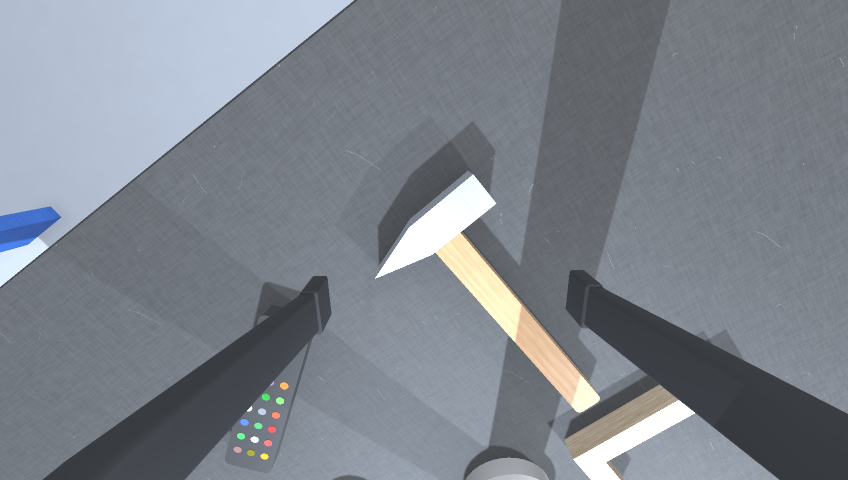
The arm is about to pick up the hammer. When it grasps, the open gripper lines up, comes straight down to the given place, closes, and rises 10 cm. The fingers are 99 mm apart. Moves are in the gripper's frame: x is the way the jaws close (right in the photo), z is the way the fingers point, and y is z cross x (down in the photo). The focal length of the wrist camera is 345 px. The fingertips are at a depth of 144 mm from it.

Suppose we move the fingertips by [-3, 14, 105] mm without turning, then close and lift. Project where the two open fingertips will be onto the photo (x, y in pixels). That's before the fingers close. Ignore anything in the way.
[364, 249] and [501, 245]

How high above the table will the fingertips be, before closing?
22 mm

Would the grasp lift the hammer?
Yes.

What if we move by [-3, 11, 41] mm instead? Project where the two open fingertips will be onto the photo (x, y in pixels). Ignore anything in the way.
[344, 280] and [528, 276]

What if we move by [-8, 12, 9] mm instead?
[320, 311] and [538, 306]

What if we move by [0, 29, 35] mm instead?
[351, 315] and [535, 310]

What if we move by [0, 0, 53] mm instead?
[353, 254] and [529, 250]
